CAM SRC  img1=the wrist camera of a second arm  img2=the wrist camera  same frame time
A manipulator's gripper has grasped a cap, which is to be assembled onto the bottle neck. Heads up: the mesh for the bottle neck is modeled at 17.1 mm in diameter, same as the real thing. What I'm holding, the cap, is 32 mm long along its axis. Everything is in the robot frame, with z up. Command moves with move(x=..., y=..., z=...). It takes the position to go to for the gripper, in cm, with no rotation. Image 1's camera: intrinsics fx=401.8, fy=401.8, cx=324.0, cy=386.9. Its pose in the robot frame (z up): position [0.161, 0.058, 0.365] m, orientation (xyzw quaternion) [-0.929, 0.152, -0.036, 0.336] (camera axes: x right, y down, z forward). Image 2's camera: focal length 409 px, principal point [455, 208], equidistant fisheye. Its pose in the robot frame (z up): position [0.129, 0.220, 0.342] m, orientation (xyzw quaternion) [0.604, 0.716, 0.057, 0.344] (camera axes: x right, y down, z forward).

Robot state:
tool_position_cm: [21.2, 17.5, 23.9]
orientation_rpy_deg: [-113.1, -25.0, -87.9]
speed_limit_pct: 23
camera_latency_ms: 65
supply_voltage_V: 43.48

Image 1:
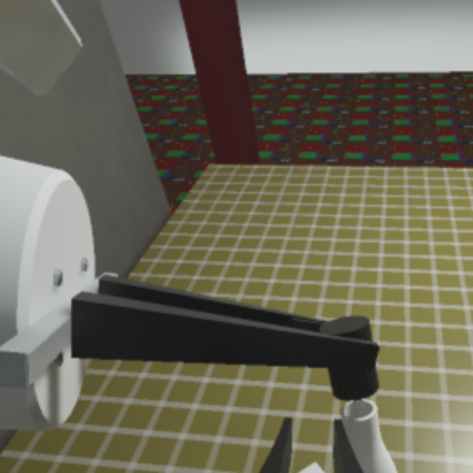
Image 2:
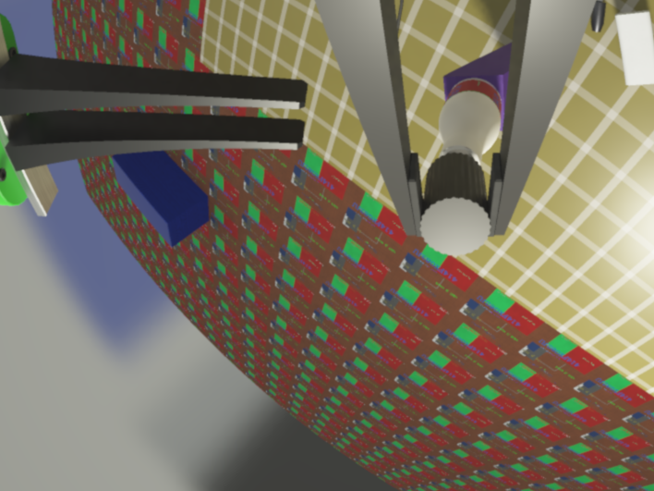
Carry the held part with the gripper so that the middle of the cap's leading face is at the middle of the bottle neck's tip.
move(x=21.2, y=17.1, z=22.8)
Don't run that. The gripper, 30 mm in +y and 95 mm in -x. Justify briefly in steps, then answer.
Now at [21.2, 17.5, 23.9]
Move by [-9.5, 3.0, 0.0]
x: 21.2 - 9.5 = 11.7
y: 17.5 + 3.0 = 20.5
z: 23.9 + 0.0 = 23.9
Answer: move(x=11.7, y=20.5, z=23.9)
